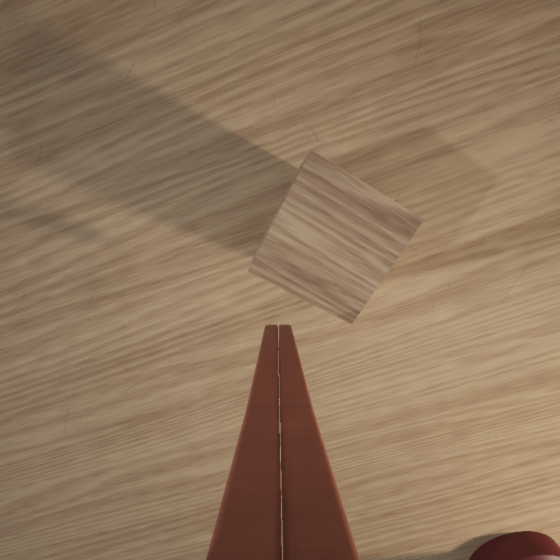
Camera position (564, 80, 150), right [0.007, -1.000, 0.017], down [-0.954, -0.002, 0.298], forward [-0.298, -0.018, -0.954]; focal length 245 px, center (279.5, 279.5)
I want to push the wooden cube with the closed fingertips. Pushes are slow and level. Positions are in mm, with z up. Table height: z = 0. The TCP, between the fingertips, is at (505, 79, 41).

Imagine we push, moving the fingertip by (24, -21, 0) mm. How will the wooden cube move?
It slides, and turns counterclockwise by about 15° (seen from above).

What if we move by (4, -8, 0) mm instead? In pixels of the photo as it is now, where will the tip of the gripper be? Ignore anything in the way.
(295, 320)

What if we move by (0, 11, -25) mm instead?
(258, 307)

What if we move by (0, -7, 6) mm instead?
(292, 334)

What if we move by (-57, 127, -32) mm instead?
(89, 380)
